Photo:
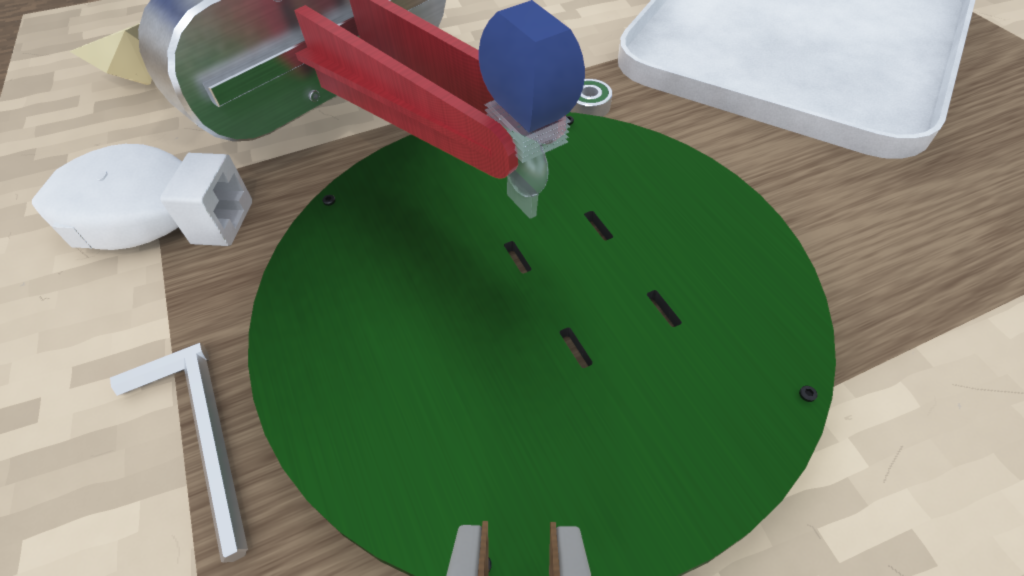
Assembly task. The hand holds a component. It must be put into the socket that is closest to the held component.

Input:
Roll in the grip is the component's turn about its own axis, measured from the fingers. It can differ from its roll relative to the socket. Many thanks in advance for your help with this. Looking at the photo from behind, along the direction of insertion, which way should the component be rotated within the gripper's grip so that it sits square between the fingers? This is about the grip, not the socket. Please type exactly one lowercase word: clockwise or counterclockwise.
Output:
counterclockwise

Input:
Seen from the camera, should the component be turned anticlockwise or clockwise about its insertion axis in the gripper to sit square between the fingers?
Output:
Anticlockwise

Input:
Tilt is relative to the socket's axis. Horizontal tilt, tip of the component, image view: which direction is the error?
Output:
Left

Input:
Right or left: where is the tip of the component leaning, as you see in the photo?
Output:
left

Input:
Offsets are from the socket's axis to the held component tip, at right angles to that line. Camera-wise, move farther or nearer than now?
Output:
Nearer

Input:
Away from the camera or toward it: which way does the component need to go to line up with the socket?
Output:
toward

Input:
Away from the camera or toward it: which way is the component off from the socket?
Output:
away

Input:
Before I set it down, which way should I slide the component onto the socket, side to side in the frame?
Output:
Left

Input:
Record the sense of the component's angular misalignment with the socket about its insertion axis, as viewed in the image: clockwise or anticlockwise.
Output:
anticlockwise
